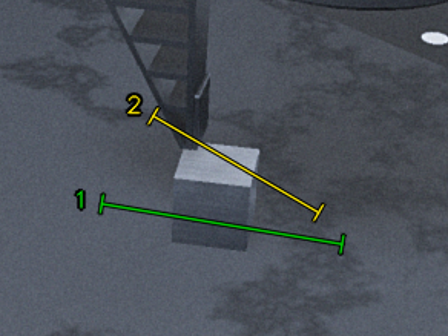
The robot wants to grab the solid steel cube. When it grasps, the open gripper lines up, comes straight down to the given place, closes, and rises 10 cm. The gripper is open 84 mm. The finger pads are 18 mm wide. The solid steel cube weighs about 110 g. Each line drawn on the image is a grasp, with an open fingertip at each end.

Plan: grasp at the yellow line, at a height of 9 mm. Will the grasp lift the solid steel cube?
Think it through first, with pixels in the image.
Open fingertips: [153, 116] and [318, 212]
Way in: clear.
The fingers overlap it by 16 mm from their tips.
They only catch its edge, so the first finger pushes it aside.
Answer: No
